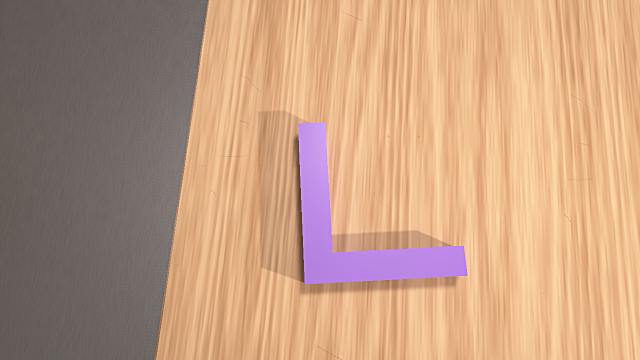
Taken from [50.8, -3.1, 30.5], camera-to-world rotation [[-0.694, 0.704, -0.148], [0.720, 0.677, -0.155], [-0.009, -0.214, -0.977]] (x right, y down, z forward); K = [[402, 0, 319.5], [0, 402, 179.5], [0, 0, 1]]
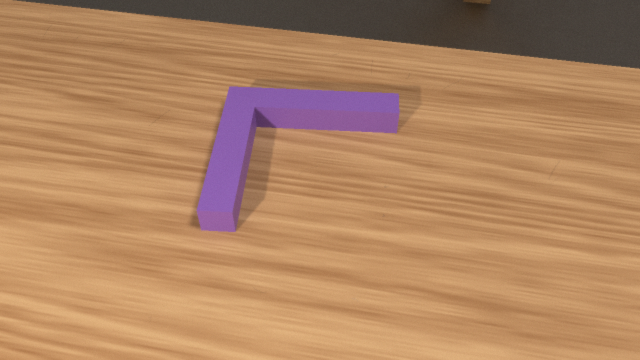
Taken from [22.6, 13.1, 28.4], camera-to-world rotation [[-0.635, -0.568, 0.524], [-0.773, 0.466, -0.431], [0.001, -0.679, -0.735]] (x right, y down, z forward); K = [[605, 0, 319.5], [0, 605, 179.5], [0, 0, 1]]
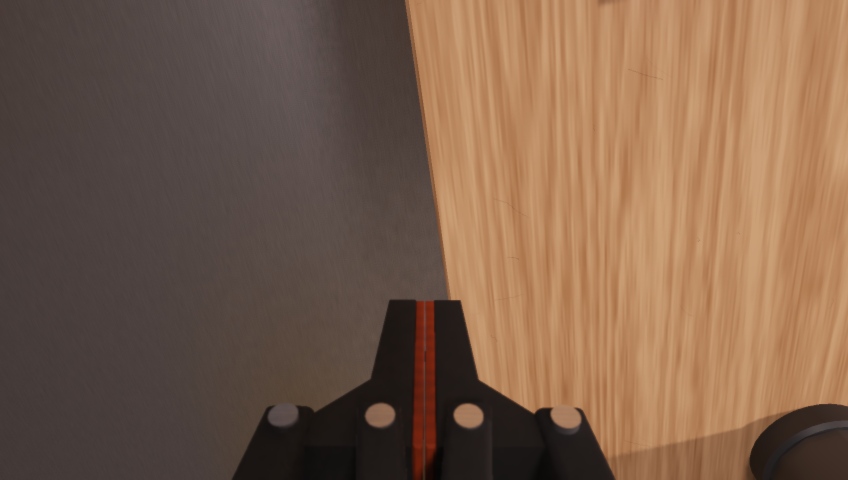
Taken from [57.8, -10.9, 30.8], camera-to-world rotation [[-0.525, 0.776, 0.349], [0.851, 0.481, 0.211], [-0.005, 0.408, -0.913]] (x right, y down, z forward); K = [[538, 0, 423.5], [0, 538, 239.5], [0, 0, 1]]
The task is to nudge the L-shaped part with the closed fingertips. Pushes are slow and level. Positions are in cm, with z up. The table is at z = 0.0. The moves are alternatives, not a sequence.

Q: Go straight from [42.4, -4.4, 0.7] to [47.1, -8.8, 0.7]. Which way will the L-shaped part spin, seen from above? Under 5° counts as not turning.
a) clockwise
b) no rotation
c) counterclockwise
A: c

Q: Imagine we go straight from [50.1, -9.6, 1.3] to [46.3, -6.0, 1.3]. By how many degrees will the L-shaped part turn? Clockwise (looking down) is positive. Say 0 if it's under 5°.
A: 17

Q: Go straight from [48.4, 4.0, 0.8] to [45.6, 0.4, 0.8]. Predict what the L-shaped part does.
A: It slides, and turns counterclockwise by about 15° (seen from above).

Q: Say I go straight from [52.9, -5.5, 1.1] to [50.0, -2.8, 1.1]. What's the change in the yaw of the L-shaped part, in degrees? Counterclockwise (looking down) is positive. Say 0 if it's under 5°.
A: 20

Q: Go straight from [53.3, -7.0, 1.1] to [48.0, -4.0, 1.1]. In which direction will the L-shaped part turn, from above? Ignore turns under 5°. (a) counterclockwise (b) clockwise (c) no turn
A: c

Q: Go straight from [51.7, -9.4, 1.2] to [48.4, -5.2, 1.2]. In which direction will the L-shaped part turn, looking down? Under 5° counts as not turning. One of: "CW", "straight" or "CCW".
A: straight
